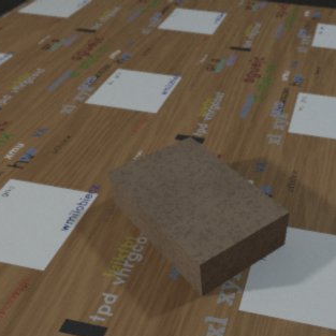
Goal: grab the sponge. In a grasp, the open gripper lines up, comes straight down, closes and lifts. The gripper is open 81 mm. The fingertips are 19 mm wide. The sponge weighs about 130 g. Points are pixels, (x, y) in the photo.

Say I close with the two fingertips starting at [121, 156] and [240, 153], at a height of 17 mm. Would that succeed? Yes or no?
No
